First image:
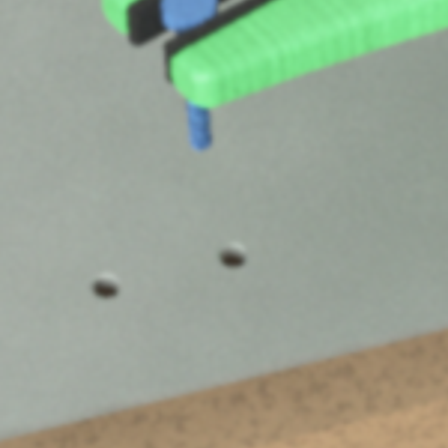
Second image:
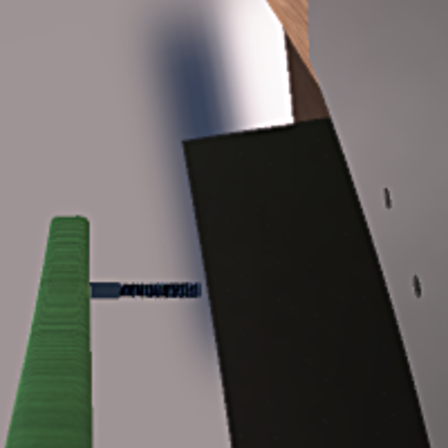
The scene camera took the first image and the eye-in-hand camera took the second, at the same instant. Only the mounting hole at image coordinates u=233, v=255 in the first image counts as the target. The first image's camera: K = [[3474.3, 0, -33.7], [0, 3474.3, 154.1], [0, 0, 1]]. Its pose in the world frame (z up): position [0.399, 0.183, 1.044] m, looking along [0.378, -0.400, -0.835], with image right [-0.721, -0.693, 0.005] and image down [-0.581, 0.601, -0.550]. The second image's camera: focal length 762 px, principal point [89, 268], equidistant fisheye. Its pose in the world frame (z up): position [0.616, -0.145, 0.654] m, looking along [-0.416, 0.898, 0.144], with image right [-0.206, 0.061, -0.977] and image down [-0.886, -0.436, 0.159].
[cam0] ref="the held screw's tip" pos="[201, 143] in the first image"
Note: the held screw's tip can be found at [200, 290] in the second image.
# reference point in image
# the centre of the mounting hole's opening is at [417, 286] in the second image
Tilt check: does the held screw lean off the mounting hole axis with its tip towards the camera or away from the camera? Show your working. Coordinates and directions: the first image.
If it were straight, the held screw would be seen about 34° from end-on
It's seen about 43° from end-on
Its tail end leans 43 - 34 = 9° away from the camera, so its tip points towards the camera
Answer: Towards

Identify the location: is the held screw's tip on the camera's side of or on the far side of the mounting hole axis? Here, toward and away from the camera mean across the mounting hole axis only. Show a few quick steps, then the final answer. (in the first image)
The first image: tip at [201, 143], mounting hole at [233, 255]
The second image: tip at [200, 290], mounting hole at [417, 286]
Let g be the gap along the axis, d the offset away from the first image's camera, and s the offset to the right in the first image
s ≈ -6.3 mm
In the first image it looks 14.4 mm out along the axis: 0.53 g + 0.85 d + 0.01 s = 14.4
In the second image it looks 37.2 mm out along the axis: 0.96 g - 0.27 d - 0.03 s = 37.2
Solving: g = 36.9 mm, d = -6.0 mm
Answer: Camera's side

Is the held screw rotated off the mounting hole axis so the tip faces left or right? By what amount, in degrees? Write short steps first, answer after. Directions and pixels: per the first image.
Tip at [201, 143]
20 mm back along its center line: [192, 38]
If it were straight, that would be at [210, 57]
The difference has a component of 20.6 px left
At about 7.7 px/mm, that's 20.6 / 7.7 = 2.7 mm
Its tail end leans asin(2.7 / 20) = 8° that way, so its tip points right
Answer: Right, 8°

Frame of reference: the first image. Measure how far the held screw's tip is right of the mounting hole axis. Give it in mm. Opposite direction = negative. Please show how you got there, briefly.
Tip at [201, 143], mounting hole at [233, 255]
Gap along the axis ≈ 36.8 mm
Pushed straight in, it lands at [185, 284]
Its miss has a component of 43.9 px left
Scale that way ≈ 6.97 px/mm
Offset = 43.9 / 6.97 = 6.3 mm
Answer: -6.3
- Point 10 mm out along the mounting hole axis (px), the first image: [238, 218]
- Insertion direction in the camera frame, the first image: [-0.01, 0.55, 0.84]
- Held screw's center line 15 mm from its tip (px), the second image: [114, 290]
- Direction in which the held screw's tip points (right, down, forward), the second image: [1.00, 0.00, -0.02]
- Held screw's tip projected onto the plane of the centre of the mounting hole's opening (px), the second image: [402, 256]

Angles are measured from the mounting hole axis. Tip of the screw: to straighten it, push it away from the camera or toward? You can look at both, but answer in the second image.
Toward

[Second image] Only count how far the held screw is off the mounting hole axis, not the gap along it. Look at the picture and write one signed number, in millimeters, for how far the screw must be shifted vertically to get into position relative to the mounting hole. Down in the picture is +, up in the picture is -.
+5.6 mm

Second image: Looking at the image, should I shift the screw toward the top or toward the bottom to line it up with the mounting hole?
Shift it toward the bottom of the image.
